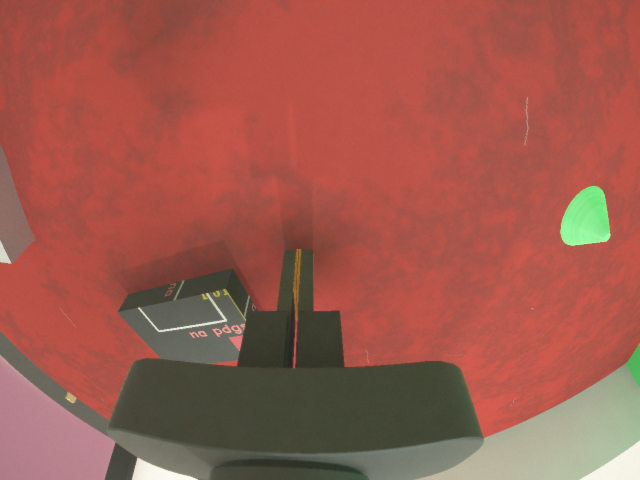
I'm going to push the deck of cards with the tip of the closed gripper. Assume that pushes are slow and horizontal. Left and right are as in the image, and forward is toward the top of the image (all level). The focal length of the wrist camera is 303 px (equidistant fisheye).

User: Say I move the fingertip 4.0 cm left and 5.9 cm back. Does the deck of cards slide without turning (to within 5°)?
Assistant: No.

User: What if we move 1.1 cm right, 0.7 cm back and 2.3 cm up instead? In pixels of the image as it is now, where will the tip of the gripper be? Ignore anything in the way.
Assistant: [320, 301]
